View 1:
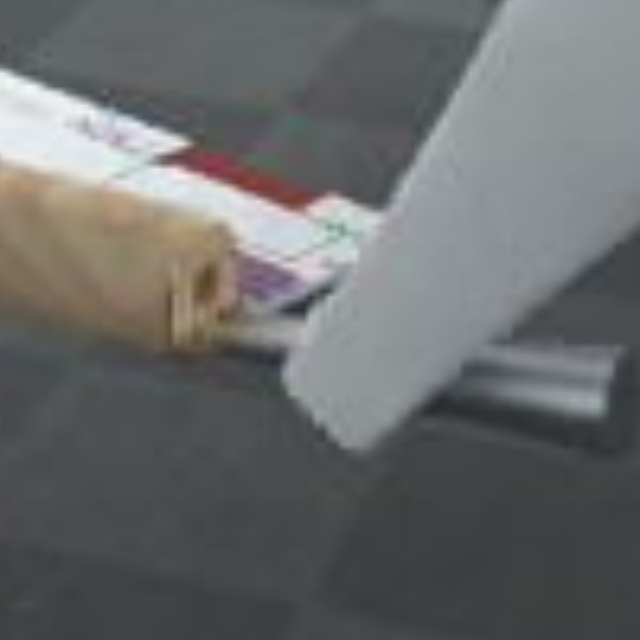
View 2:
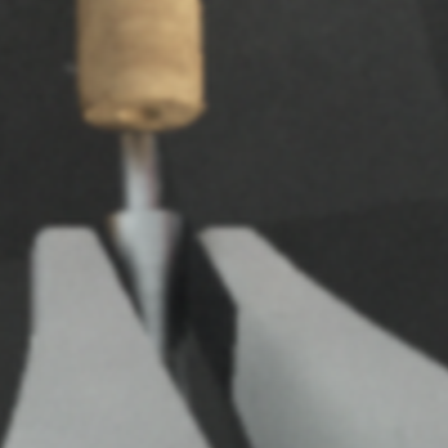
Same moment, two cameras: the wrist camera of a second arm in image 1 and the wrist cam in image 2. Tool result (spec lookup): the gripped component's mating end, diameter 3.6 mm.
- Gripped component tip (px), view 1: (221, 330)
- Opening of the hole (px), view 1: (205, 289)
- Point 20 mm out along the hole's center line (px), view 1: (460, 360)
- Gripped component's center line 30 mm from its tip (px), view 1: (617, 404)
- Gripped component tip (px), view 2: (136, 138)
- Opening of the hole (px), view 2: (141, 114)
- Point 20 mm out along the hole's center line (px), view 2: (148, 341)
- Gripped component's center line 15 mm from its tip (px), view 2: (148, 301)
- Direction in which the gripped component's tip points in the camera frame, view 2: [0.00, -0.92, 0.39]
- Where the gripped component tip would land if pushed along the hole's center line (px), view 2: (135, 124)
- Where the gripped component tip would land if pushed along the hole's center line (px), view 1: (205, 325)

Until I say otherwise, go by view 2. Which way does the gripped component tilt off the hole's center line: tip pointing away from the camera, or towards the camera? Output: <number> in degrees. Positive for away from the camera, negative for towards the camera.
4

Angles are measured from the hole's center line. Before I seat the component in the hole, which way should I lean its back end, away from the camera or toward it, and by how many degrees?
Away from the camera, by 4 degrees.

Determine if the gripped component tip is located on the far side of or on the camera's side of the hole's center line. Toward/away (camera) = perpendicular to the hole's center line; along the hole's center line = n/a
Far side

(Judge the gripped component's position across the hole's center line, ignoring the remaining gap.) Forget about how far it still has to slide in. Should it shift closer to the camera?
Yes

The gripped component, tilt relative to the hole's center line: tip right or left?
Left

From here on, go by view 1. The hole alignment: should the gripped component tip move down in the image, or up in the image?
Up

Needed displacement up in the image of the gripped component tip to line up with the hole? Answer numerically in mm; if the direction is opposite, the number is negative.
2.5
